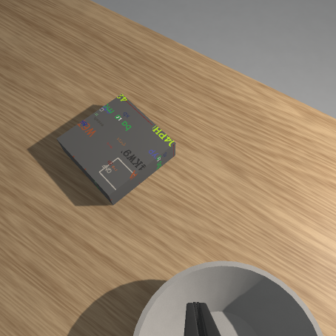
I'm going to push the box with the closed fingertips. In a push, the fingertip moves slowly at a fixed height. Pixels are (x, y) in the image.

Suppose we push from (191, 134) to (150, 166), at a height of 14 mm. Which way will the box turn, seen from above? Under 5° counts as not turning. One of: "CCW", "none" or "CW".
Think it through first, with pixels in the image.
In the image, it goes mostly left.
The center of mass is at (117, 147).
The push's line passes below the center of mass.
Pushing left, below the center of mass, turns it clockwise.
Answer: CW
